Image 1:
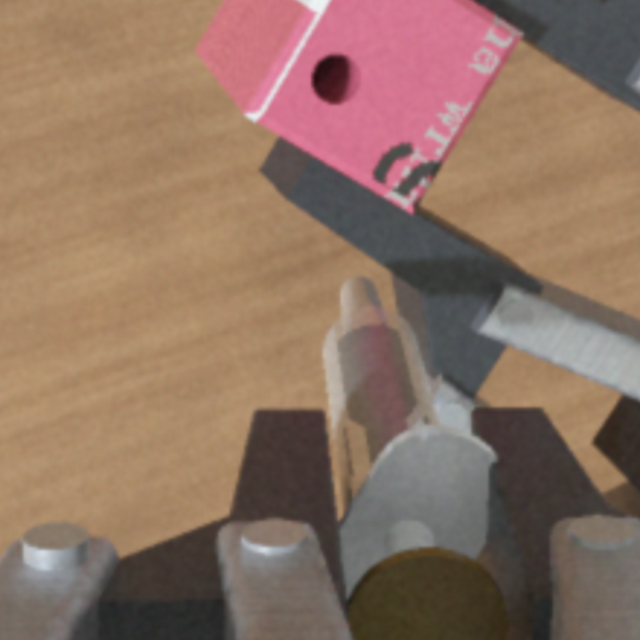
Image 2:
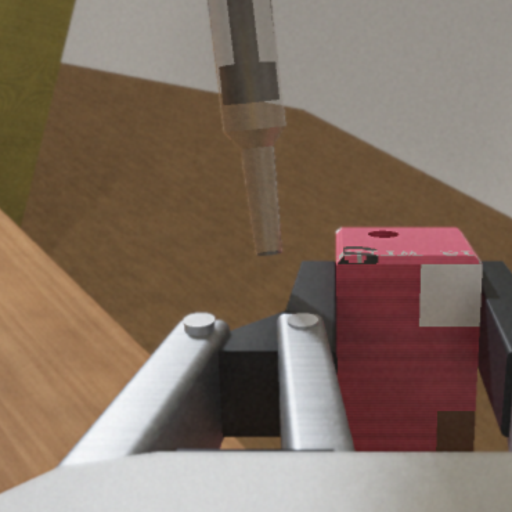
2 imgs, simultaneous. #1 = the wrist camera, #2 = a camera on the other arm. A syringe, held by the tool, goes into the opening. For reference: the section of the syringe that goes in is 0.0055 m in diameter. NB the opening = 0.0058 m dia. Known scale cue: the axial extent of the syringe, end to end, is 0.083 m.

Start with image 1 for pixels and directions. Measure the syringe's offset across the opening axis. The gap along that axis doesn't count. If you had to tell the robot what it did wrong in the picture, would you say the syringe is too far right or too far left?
I'd say it's too far right.
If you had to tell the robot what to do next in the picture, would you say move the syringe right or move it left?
I'd say move it left.
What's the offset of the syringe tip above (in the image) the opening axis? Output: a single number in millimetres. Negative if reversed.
-25.2
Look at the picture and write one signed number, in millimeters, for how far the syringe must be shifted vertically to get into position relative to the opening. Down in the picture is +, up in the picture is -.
-25.2 mm
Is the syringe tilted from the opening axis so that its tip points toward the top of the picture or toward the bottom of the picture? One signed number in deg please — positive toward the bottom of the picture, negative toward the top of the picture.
-2
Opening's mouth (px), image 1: (335, 79)
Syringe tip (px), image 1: (358, 294)
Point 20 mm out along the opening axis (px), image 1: (370, 107)
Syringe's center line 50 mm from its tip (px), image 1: (392, 458)
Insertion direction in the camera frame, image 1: [-0.17, -0.32, 0.93]
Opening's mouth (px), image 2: (383, 234)
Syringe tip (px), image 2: (269, 253)
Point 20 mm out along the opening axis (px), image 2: (385, 125)
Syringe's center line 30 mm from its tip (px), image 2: (247, 70)
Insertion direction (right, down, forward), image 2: [0.00, 0.97, 0.25]
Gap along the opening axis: 0.4 mm
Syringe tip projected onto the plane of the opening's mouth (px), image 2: (269, 255)
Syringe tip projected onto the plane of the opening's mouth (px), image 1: (358, 293)
